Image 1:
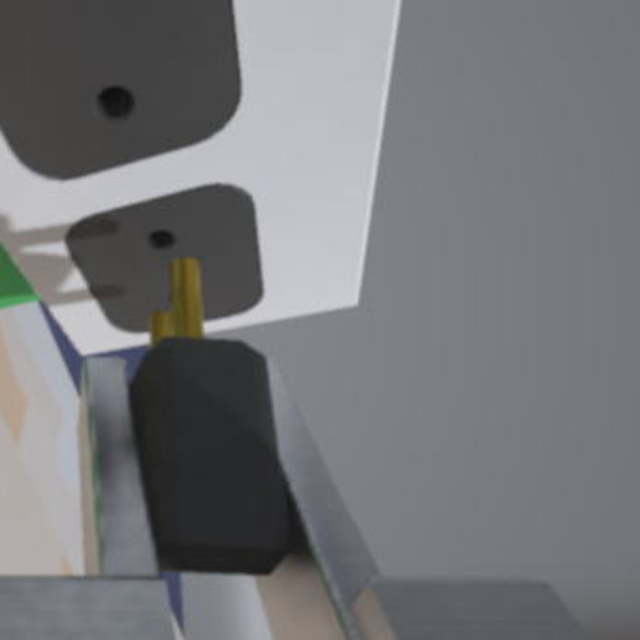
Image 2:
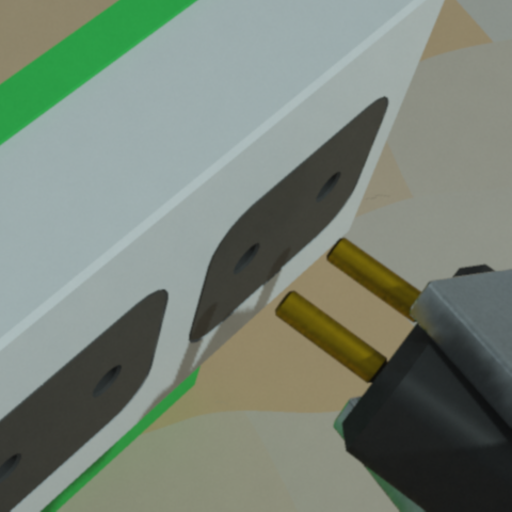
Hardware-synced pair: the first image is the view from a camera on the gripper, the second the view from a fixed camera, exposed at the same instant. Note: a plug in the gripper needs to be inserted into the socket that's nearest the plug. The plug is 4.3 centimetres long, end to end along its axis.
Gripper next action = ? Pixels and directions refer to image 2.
Swing the plug's tail end 8° closer to the camera, pivoting on its tip. Roll it 22° counterclockwise, as seen from its tail end. Move the plug 4.0 mm up in the image and 3.0 mm farther from the camera. Then push it straight in.
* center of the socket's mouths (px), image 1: (170, 272)
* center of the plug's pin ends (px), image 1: (171, 290)
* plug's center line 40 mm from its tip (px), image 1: (183, 545)
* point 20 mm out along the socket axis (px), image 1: (184, 367)
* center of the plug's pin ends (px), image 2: (308, 273)
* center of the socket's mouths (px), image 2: (288, 222)
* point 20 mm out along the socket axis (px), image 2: (399, 307)
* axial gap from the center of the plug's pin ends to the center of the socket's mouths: 7.7 mm
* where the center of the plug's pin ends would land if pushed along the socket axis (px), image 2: (266, 240)
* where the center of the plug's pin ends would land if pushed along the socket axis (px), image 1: (165, 256)
